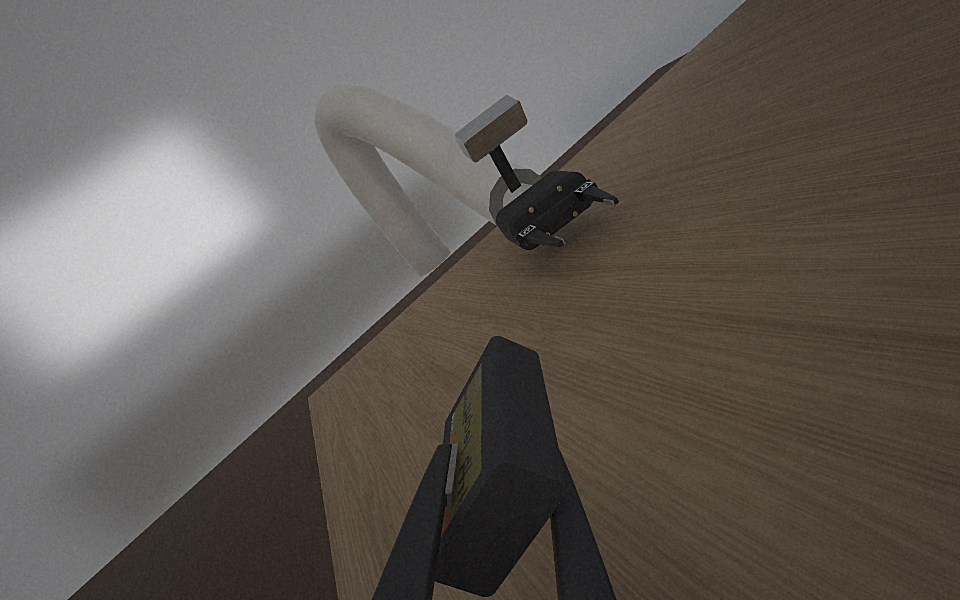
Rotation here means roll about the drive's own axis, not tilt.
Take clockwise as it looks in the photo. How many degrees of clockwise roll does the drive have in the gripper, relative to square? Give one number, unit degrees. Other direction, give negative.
25.4

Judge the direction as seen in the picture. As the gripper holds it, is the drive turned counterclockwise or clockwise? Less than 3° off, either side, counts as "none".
clockwise

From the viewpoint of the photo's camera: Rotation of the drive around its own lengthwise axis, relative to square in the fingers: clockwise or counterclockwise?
clockwise
